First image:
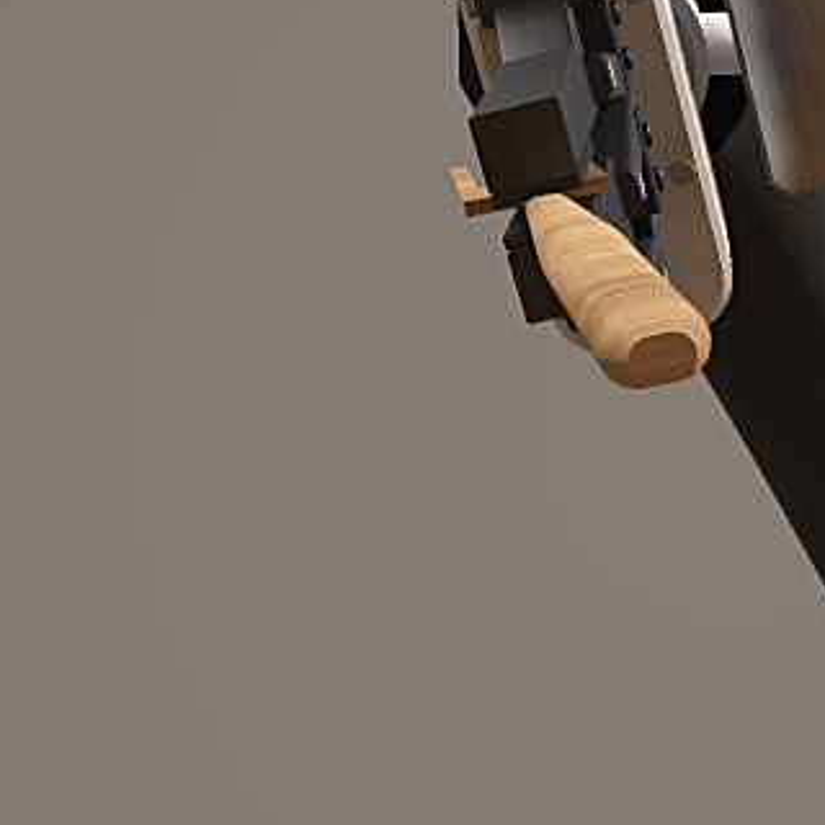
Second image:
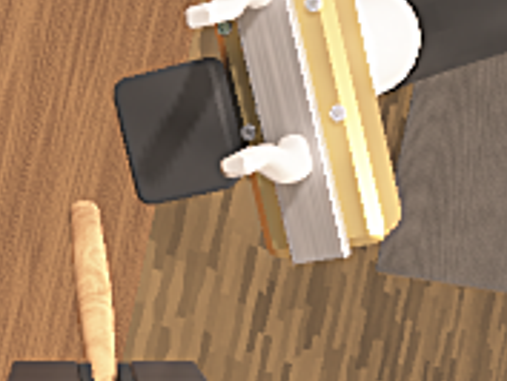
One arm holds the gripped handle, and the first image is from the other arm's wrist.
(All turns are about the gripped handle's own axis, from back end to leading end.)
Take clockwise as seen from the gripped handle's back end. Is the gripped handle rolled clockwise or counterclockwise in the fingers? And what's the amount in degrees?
Counterclockwise, 5°
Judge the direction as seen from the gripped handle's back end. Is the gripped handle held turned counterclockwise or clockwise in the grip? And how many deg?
Counterclockwise, 5°
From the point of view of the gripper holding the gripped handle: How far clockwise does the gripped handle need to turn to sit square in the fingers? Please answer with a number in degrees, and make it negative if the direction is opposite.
5
